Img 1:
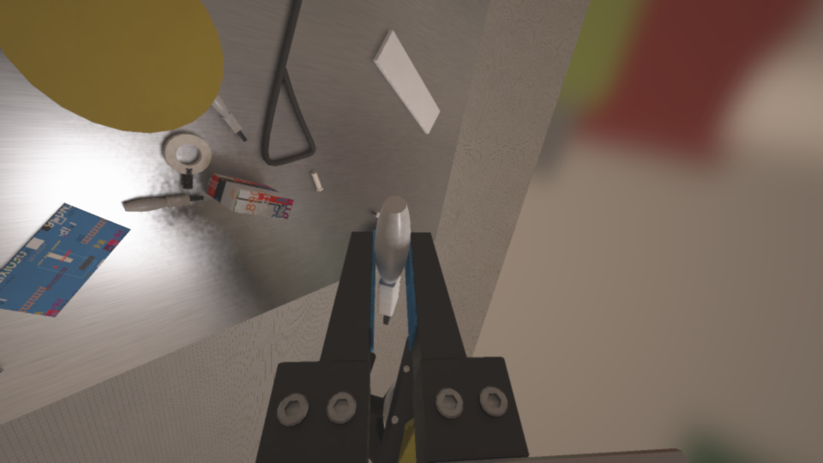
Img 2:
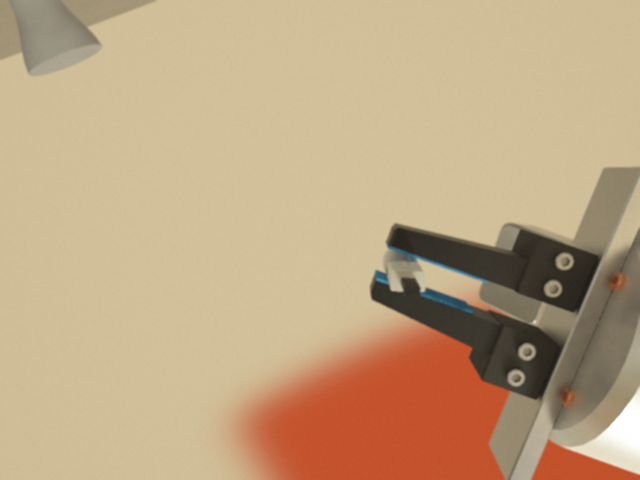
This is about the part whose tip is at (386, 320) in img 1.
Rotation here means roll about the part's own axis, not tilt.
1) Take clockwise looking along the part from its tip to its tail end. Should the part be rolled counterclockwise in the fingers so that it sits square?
No

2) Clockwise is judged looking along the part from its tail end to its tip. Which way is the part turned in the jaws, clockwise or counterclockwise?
Clockwise
